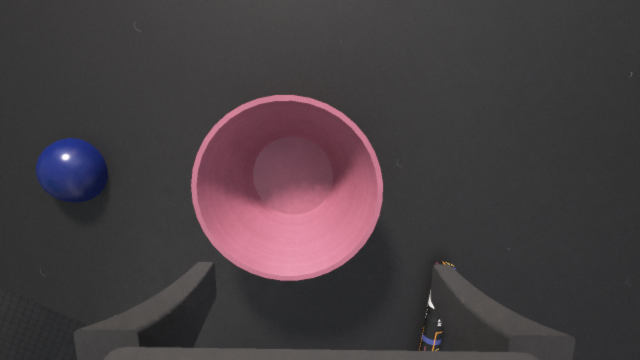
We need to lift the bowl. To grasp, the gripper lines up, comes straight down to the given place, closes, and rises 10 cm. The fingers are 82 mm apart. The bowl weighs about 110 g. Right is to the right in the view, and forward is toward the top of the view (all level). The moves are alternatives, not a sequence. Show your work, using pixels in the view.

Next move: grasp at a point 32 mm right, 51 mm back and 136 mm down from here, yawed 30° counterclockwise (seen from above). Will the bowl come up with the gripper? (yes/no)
Open fingertips: (318, 281) and (416, 231)
Their height above the table: 34 mm
Way in: clear.
Between the pads: nothing. They close 4 mm to the side of it.
Answer: no

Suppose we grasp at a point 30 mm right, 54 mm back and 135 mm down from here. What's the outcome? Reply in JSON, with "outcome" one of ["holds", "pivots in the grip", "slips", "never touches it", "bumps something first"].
Open fingertips: (309, 261) and (420, 262)
Their height above the table: 35 mm
Way in: a finger hits the bowl at (301, 279).
Answer: {"outcome": "bumps something first"}
